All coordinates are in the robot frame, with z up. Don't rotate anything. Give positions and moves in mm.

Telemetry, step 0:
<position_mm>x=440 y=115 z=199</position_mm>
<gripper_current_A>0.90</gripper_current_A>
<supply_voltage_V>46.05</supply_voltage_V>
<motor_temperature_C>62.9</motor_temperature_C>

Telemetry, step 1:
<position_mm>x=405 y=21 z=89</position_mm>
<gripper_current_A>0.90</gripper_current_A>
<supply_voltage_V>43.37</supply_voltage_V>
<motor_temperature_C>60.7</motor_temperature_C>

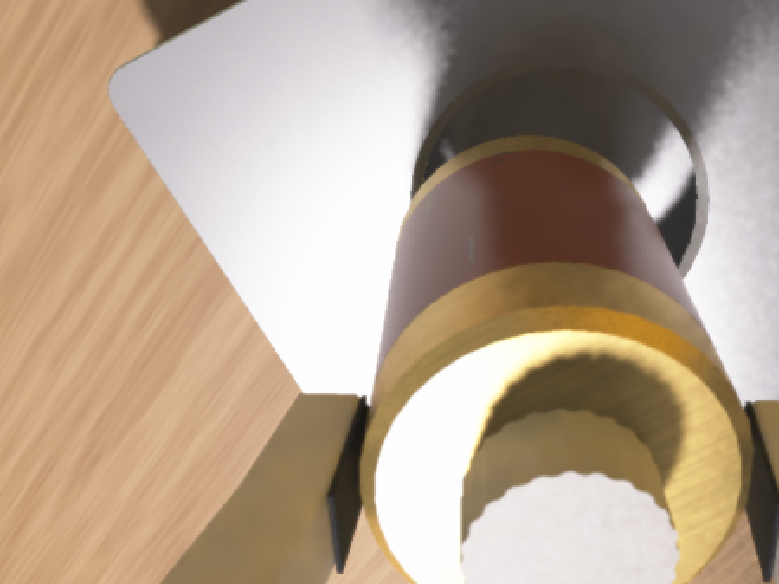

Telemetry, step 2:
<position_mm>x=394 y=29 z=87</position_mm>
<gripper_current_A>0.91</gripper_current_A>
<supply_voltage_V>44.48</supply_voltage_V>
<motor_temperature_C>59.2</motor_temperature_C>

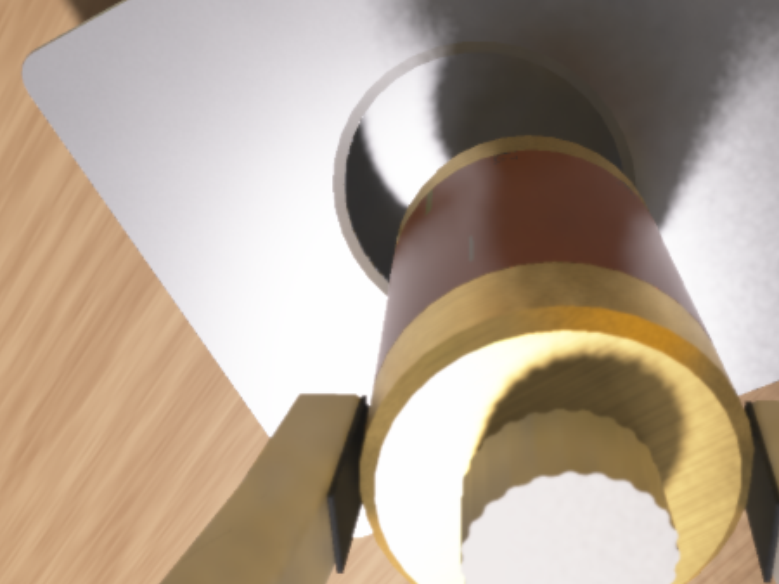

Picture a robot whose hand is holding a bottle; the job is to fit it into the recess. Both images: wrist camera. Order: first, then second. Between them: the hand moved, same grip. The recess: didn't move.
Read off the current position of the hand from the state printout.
x=394 y=29 z=87

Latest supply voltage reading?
44.48 V
